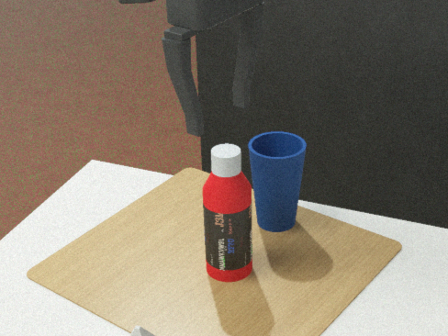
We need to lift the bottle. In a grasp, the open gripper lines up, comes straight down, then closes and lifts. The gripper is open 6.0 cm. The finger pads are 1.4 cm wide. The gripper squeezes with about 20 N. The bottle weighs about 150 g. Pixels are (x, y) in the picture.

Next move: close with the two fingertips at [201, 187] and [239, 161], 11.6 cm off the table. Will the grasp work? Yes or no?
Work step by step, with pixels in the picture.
Way in: clear.
The fingers overlap it by 2.2 cm from their tips.
Width at the pads: 2.9 cm
Once gripped, the pads press on it head-on.
Weight: about 150 g
Center of mass: [227, 220], 0.1 cm horizontally from the middle of where it's gripped
The pads can hold that.
Answer: Yes
